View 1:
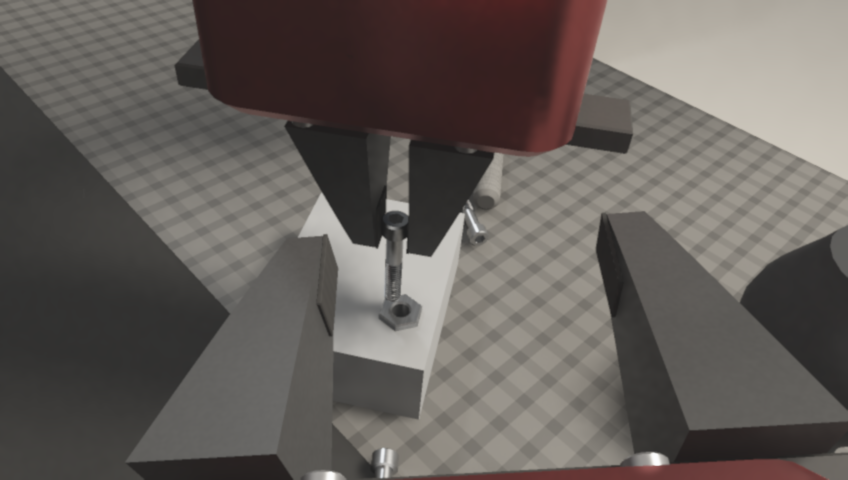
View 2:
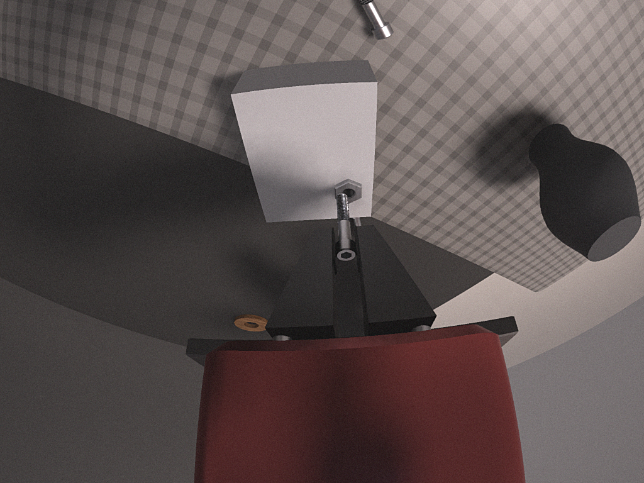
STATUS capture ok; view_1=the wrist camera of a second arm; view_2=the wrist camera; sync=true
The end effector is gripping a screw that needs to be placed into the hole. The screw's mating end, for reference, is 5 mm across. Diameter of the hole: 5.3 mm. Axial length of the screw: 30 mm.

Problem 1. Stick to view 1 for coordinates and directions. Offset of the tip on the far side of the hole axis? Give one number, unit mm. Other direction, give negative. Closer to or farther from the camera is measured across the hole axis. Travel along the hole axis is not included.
1.9
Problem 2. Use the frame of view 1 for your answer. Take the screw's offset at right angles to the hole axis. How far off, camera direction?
1.9 mm too far from the camera.
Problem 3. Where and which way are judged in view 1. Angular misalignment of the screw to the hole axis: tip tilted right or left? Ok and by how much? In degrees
0.0 degrees
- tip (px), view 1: (392, 296)
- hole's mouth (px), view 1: (400, 309)
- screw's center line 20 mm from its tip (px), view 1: (394, 247)
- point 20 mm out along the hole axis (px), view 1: (403, 261)
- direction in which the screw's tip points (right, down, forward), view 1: [-0.06, 0.73, 0.68]
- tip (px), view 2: (341, 197)
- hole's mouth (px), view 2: (348, 193)
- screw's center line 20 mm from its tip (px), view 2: (344, 233)
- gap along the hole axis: 3.4 mm
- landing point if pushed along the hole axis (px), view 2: (341, 191)
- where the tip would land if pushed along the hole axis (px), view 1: (391, 304)
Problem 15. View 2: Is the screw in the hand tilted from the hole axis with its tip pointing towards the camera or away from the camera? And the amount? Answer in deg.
0.0 degrees
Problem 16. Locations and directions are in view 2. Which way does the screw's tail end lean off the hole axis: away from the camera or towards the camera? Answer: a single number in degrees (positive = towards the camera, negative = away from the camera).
0.0
